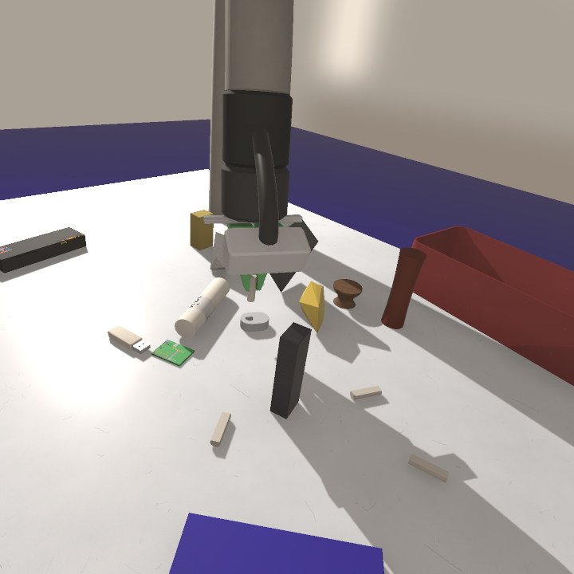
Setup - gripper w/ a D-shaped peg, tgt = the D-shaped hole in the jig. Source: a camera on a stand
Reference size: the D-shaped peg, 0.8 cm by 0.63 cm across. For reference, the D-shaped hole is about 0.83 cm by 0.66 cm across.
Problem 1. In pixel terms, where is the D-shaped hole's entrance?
[249, 318]

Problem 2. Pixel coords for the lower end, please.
[250, 300]

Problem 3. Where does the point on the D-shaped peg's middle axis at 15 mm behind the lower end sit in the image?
[251, 287]

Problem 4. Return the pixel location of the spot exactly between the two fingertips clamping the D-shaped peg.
[251, 288]

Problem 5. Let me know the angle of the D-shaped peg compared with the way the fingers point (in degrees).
8

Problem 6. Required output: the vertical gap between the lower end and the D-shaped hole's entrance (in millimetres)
25

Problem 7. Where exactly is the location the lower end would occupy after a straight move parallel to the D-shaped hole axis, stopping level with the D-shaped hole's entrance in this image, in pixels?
[249, 320]

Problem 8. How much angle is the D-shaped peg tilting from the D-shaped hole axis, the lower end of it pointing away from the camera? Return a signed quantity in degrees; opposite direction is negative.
-1

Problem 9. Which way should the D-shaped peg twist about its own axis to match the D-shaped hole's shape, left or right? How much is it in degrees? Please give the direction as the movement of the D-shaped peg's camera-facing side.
Unclear from this view: probably between 17° left and 37° right. I'd look again from closer, or from another side.

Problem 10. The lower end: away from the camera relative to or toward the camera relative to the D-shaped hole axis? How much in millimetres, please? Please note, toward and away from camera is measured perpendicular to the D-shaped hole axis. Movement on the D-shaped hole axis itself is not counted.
3 mm toward

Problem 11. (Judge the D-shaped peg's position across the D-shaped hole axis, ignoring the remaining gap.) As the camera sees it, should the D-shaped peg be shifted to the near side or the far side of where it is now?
the far side
